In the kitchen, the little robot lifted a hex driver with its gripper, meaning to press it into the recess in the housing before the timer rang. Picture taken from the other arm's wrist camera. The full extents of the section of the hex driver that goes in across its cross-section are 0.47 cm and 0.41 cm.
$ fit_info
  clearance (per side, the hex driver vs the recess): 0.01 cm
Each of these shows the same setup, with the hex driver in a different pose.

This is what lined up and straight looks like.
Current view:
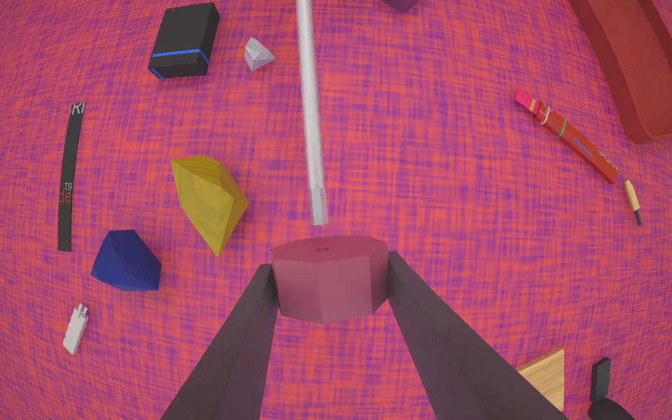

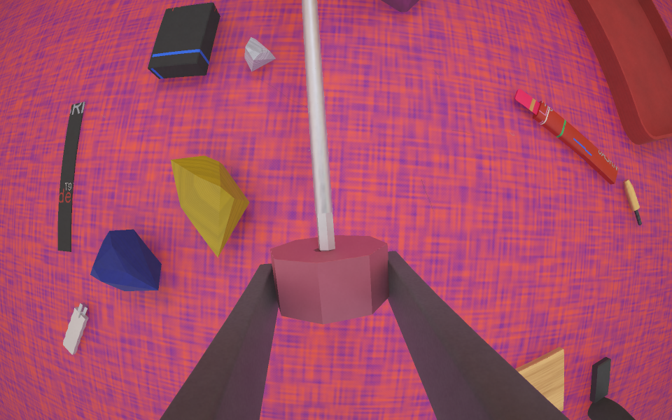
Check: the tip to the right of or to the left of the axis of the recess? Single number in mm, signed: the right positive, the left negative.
1.4
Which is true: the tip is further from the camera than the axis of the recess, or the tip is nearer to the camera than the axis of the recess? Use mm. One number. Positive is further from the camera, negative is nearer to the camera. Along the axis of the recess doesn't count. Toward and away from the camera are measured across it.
-2.0
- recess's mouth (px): (322, 249)

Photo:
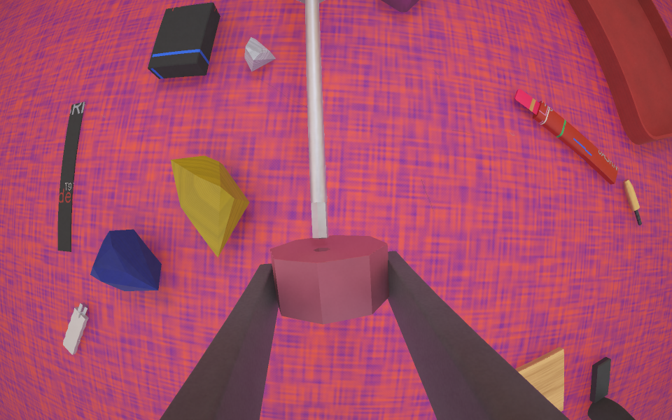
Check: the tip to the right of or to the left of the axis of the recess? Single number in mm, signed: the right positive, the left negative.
-0.1
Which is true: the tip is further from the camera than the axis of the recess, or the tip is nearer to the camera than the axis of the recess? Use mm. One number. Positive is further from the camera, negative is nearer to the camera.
2.4
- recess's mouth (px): (322, 249)

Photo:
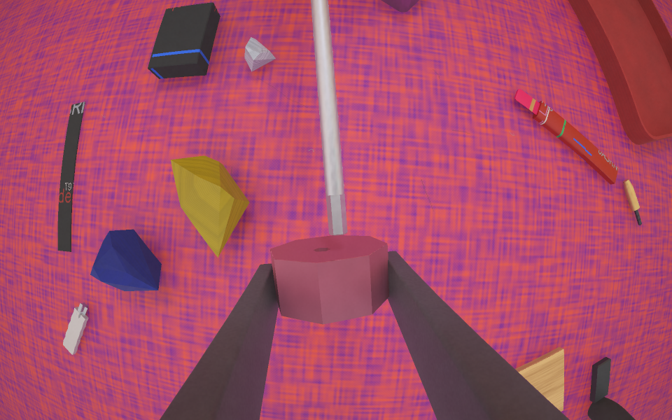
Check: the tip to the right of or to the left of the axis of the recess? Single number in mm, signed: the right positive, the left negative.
4.6
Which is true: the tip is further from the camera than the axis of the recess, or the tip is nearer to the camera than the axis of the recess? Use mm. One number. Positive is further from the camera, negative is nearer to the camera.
-6.4
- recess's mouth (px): (322, 249)

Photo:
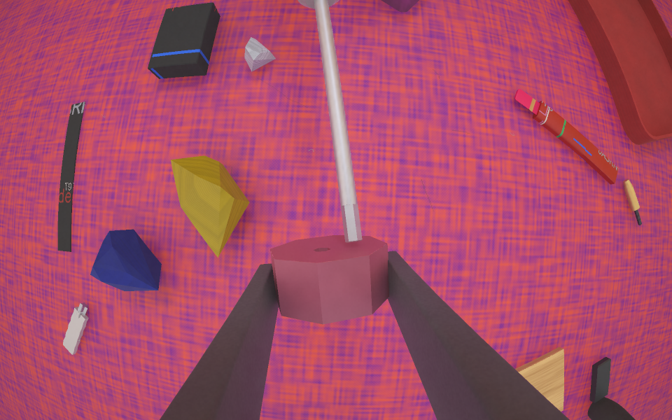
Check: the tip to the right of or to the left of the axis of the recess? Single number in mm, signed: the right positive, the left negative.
8.8
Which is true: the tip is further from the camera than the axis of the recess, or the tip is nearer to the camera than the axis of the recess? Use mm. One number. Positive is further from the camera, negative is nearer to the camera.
-0.6
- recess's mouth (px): (322, 249)

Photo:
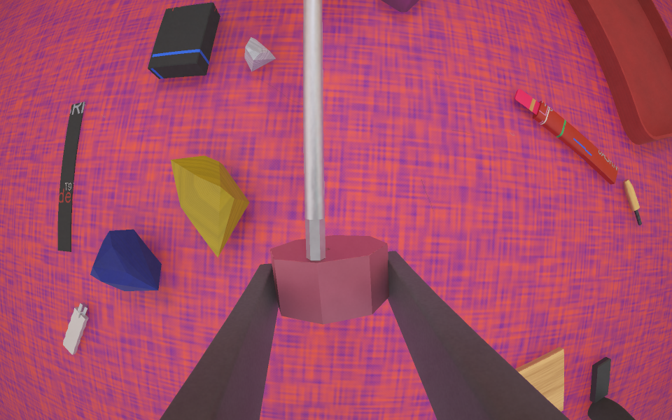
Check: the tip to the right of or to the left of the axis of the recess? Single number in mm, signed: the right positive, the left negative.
-1.7
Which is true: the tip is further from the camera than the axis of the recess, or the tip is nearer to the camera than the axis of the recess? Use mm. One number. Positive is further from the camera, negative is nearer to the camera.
-10.6
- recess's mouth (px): (322, 249)
